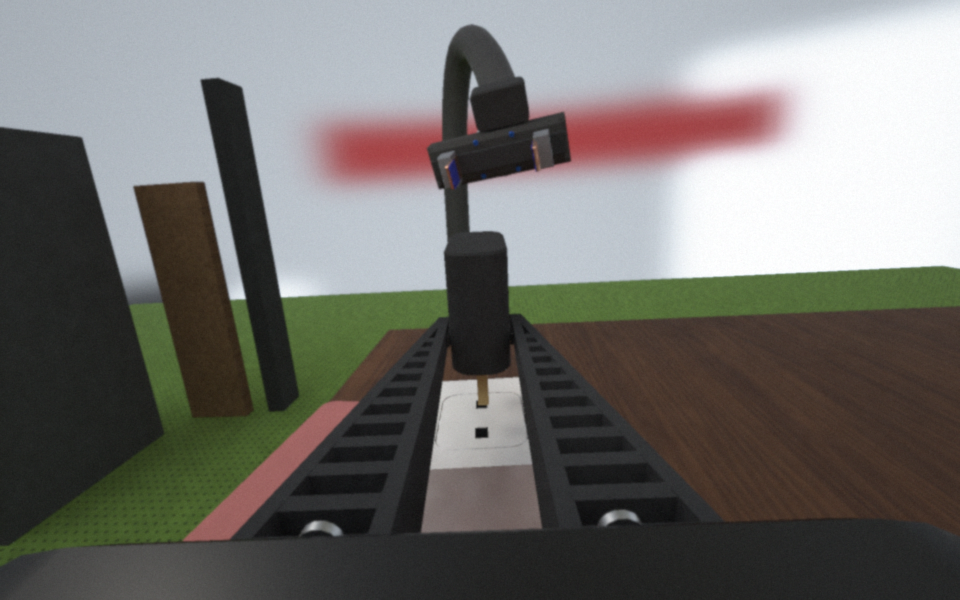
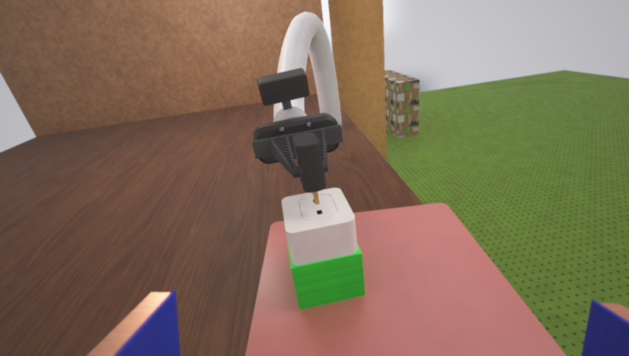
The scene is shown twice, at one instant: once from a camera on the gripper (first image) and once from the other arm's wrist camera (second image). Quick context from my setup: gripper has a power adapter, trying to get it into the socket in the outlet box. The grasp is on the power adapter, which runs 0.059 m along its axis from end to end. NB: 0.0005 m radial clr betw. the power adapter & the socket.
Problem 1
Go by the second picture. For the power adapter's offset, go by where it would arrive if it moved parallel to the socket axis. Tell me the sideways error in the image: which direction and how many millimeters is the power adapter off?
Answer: Left, 1.1 mm
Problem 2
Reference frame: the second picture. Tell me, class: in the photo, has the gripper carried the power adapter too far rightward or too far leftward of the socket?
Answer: It has carried it too far leftward.
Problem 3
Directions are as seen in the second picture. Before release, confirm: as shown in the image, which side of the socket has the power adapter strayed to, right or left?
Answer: Left
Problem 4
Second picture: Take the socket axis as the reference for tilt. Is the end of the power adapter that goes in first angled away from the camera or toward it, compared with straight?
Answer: toward
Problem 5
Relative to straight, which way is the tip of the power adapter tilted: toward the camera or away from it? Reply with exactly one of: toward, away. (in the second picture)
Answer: toward
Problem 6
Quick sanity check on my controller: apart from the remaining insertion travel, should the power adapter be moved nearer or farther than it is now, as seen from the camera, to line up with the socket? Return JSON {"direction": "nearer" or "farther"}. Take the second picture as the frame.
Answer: {"direction": "farther"}
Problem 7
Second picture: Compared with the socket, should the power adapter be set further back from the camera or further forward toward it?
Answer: Further back
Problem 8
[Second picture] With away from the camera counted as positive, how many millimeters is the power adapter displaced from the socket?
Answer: -3.7 mm
